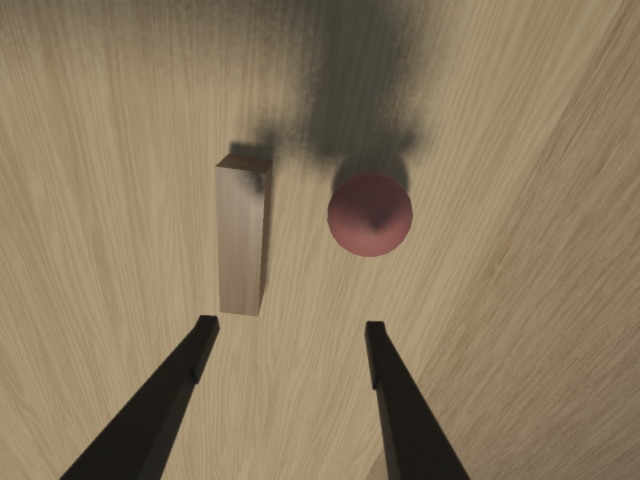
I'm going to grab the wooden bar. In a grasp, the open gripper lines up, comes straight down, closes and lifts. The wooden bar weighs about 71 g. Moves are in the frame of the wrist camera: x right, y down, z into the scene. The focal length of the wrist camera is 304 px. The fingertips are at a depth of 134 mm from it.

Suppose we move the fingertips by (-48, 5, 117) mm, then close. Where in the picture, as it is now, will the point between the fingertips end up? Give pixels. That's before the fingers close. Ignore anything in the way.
(246, 290)

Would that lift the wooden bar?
Yes.

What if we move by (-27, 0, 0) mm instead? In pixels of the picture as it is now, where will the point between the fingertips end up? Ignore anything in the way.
(230, 324)

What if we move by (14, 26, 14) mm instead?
(324, 371)

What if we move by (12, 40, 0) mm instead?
(320, 415)

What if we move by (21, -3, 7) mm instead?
(339, 313)

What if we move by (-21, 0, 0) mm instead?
(243, 324)

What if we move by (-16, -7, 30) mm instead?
(266, 297)

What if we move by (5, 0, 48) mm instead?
(307, 302)

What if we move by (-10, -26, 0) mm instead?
(269, 264)
